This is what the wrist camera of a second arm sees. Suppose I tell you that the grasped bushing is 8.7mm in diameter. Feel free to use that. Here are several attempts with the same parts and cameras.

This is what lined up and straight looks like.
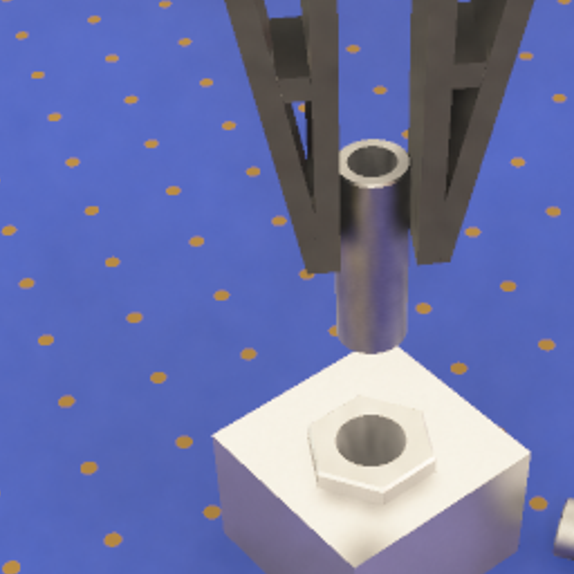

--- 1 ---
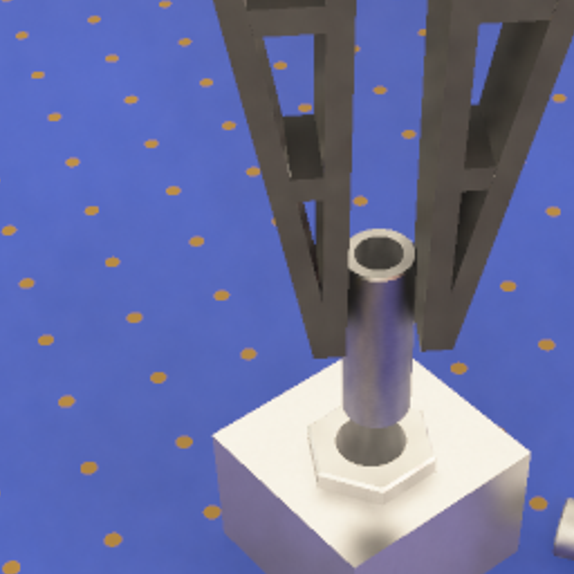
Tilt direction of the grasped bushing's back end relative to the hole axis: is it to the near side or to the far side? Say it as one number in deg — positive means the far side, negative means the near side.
-3
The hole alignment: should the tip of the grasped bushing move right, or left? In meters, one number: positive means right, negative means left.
-0.0007
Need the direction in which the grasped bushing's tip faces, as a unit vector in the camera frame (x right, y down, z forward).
[0.04, 0.58, 0.82]

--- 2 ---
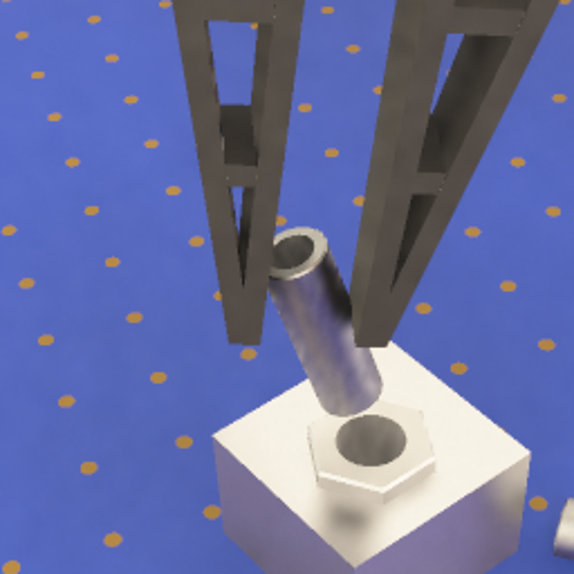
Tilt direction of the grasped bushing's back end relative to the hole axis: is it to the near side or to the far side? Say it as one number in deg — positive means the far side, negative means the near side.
-3
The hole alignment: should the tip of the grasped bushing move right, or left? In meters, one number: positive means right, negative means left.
0.0026
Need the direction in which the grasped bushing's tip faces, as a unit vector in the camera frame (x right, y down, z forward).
[0.32, 0.55, 0.77]

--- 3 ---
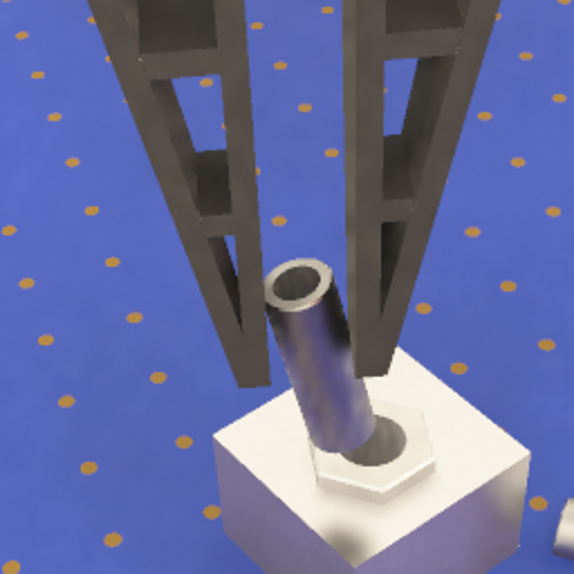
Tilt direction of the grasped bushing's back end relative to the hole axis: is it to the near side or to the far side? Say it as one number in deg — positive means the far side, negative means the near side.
-1
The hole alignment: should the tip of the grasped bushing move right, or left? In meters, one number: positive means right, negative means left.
0.0037
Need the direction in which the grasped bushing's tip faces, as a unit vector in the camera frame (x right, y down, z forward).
[0.25, 0.58, 0.78]

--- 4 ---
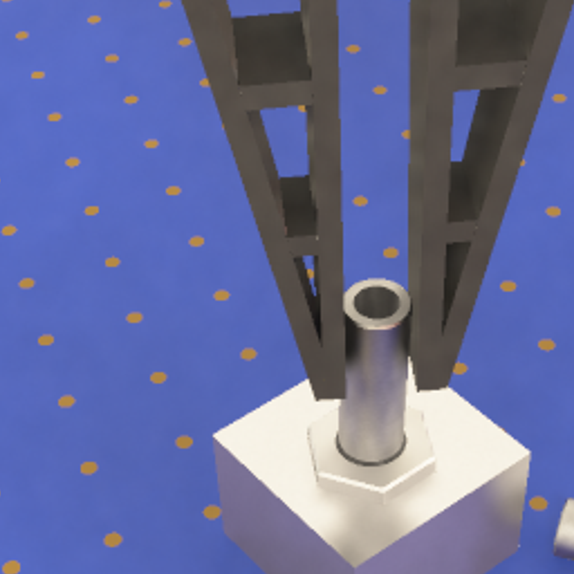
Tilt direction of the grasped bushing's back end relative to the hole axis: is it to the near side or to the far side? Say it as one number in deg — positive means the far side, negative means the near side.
-3
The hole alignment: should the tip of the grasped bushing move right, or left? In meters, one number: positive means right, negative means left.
0.0000
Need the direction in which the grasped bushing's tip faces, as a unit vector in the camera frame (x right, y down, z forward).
[0.02, 0.57, 0.82]
